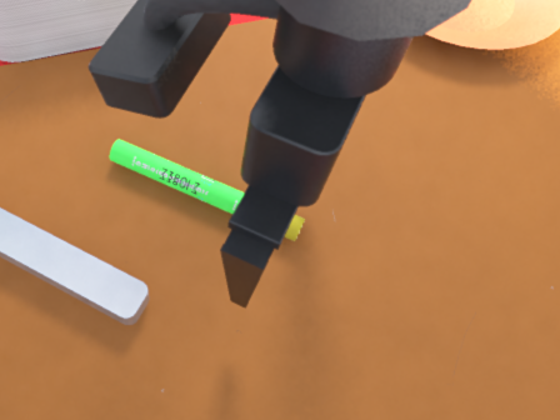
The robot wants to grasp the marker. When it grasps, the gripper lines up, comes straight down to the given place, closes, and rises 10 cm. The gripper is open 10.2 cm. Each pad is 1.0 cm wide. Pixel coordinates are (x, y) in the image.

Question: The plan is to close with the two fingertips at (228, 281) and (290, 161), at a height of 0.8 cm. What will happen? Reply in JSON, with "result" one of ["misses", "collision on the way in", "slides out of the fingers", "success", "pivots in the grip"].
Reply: {"result": "success"}
